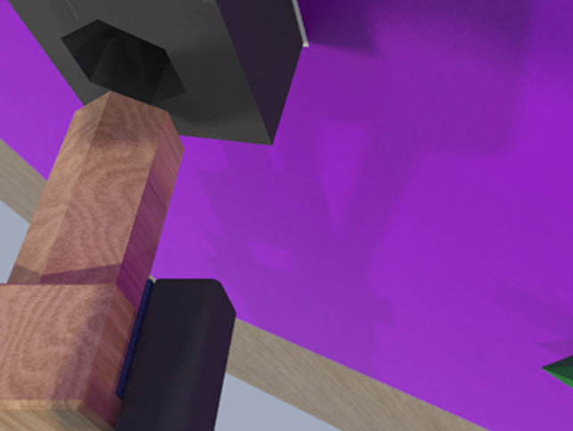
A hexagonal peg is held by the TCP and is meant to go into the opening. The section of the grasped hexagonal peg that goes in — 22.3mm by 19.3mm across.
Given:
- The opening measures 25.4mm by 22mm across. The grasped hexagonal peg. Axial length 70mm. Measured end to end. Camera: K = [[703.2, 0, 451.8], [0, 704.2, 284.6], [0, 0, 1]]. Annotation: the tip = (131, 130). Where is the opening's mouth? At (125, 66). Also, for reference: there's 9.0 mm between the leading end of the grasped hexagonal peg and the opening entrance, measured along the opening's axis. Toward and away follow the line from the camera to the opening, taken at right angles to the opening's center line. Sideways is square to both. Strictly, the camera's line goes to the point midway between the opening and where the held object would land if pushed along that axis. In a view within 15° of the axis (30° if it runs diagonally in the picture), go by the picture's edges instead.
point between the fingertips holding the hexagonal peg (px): (75, 298)
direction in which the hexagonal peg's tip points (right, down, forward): [0.00, -0.85, 0.53]
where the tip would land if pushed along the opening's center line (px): (145, 98)
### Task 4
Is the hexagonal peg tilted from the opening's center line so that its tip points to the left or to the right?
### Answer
left
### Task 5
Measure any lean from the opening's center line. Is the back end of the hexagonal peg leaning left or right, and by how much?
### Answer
Right, 2.6°
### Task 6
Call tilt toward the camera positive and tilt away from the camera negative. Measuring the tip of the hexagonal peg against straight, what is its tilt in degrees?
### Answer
-10.0°
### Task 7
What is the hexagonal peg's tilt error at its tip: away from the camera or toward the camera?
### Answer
The tip is off by 10.0° away from the camera.
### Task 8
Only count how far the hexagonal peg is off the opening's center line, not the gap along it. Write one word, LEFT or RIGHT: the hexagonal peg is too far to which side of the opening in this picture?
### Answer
RIGHT
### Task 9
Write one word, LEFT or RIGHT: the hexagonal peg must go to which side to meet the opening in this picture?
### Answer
LEFT
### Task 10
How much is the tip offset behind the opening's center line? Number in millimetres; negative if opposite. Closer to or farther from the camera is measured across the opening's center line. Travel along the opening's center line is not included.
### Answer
+8.1
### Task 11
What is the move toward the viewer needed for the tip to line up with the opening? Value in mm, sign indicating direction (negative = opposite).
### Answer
+8.1
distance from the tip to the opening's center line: 10.0 mm
